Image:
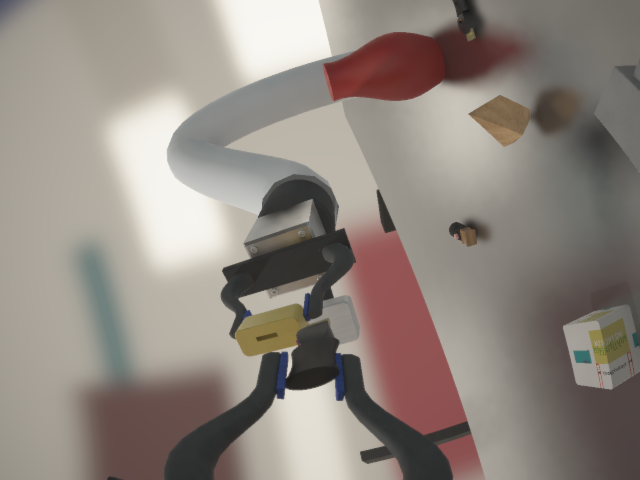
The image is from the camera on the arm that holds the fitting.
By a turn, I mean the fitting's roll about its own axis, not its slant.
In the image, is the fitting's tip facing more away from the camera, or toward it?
Away

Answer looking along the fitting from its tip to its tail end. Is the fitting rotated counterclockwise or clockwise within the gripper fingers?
Clockwise
